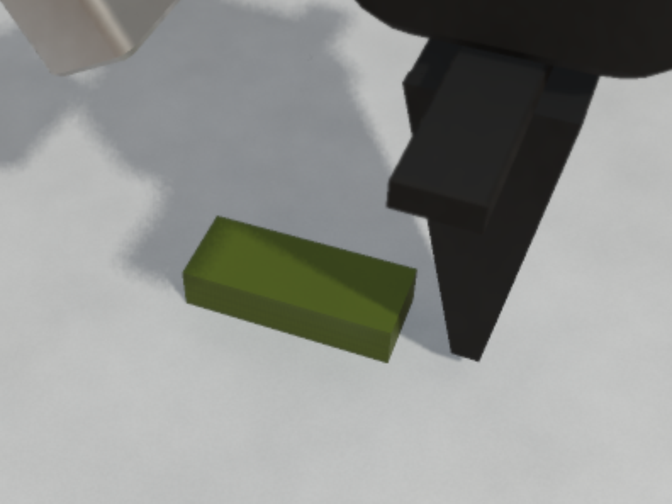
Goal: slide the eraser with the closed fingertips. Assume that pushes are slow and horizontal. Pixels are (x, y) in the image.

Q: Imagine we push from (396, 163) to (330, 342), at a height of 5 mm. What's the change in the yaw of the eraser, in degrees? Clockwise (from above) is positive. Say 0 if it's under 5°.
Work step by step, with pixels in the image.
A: In the image, it goes mostly down.
The center of mass is at (299, 286).
The push's line passes right of the center of mass.
Pushing down, right of the center of mass, turns it clockwise.
Answer: 50
